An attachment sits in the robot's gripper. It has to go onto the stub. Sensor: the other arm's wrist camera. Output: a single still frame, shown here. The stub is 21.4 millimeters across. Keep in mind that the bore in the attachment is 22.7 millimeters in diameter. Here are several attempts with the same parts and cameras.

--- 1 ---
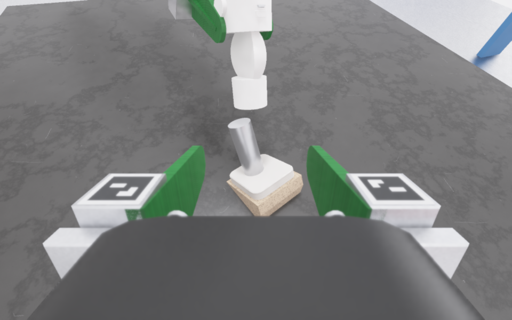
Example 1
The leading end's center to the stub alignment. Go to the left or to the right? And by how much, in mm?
left, 14.5 mm
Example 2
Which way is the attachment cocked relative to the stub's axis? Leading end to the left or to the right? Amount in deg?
left, 12.0 degrees
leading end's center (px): (250, 105)
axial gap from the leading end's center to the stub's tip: 12.8 mm

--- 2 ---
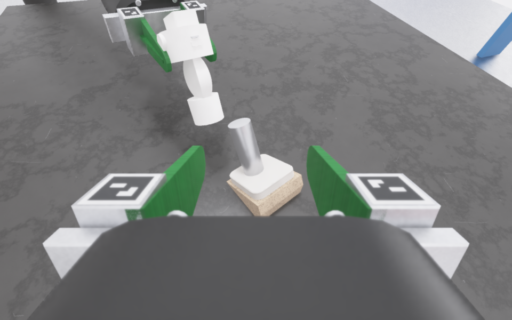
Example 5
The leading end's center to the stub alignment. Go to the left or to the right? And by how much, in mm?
right, 25.6 mm
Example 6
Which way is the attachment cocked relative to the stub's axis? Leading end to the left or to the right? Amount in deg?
left, 4.5 degrees
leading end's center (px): (209, 120)
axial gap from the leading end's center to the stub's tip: 3.6 mm

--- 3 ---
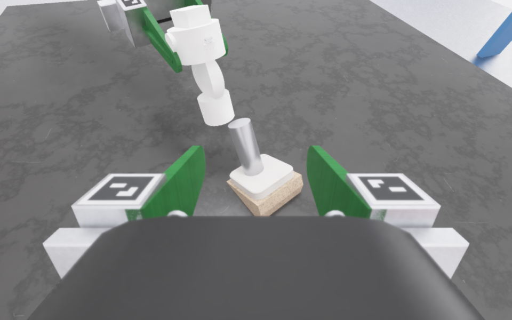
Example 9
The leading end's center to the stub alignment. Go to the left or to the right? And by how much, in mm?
right, 16.0 mm
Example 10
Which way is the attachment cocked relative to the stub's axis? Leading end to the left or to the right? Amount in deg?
left, 3.7 degrees
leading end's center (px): (219, 118)
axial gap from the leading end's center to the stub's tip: 4.3 mm

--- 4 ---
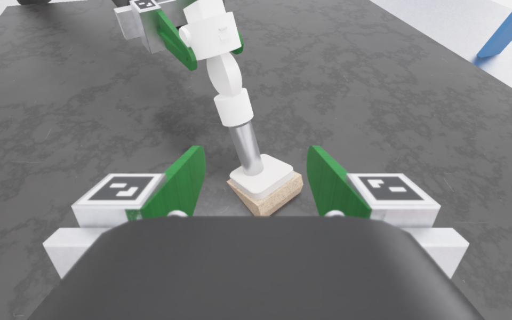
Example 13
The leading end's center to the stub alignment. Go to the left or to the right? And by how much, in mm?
0.0 mm
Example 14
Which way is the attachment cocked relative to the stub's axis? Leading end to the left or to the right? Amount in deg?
0.0 degrees
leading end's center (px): (238, 119)
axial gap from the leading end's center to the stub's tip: 3.6 mm

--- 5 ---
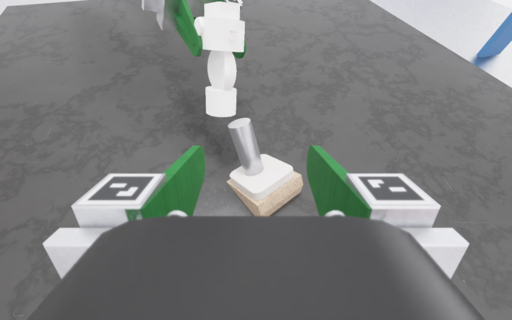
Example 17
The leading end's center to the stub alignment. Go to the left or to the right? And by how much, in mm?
right, 13.4 mm
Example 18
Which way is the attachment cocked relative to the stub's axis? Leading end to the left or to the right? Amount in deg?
left, 19.2 degrees
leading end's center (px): (221, 112)
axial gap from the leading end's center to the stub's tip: 6.1 mm

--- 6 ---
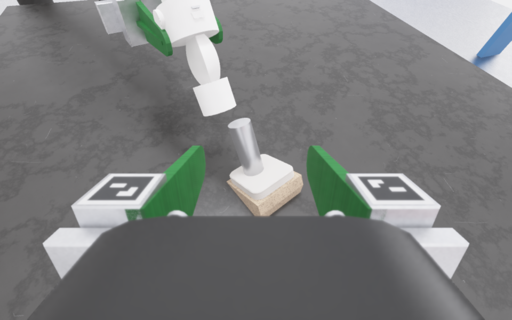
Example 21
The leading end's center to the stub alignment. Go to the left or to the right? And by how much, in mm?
right, 12.6 mm
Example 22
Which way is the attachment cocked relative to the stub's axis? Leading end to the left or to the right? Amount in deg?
right, 0.5 degrees
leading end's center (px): (220, 110)
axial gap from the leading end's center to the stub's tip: 17.9 mm

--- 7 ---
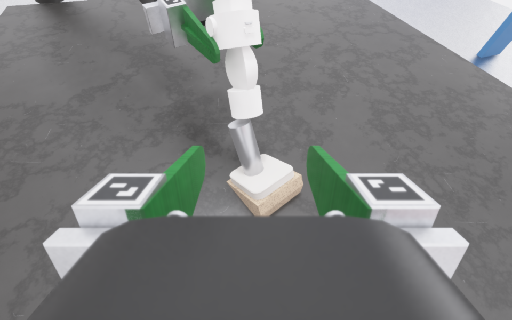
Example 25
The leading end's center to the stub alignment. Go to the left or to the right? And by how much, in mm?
left, 9.6 mm
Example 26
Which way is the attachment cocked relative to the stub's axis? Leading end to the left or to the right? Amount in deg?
left, 8.0 degrees
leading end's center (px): (247, 114)
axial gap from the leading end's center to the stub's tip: 3.4 mm

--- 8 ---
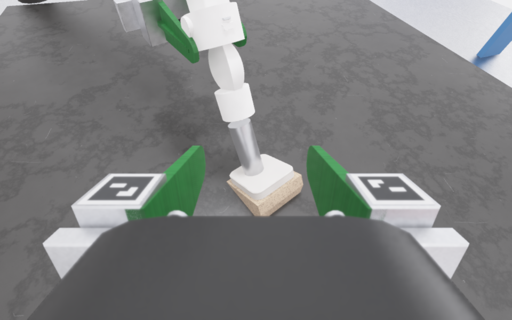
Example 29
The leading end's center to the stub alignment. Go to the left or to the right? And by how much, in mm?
left, 1.8 mm
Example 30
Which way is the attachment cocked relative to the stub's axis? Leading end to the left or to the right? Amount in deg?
left, 1.8 degrees
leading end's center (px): (238, 115)
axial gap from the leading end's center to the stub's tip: 8.5 mm
